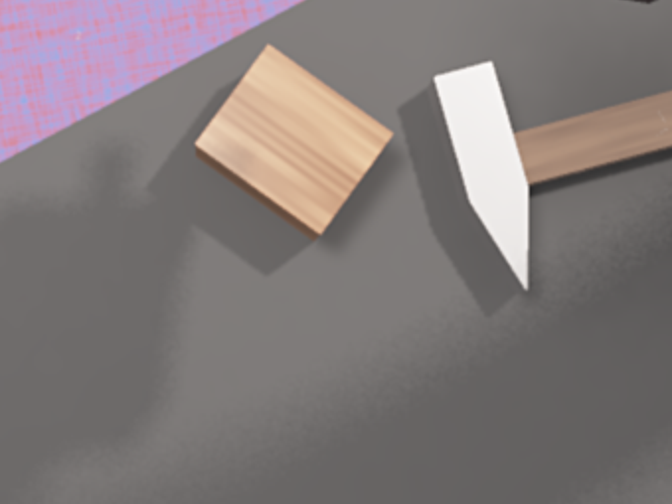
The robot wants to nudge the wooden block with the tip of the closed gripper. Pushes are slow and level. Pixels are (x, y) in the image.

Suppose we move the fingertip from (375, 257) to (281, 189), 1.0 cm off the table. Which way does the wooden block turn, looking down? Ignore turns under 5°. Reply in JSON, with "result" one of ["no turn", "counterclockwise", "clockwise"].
{"result": "clockwise"}
